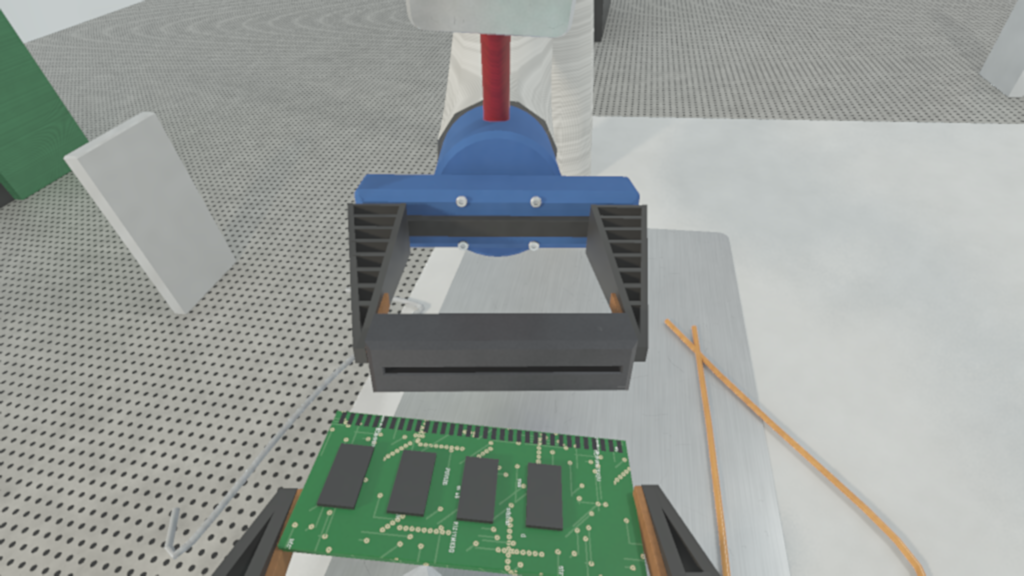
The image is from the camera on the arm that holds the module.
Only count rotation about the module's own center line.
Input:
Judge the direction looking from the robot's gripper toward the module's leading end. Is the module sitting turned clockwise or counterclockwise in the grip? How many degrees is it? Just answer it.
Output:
Clockwise, 3 degrees
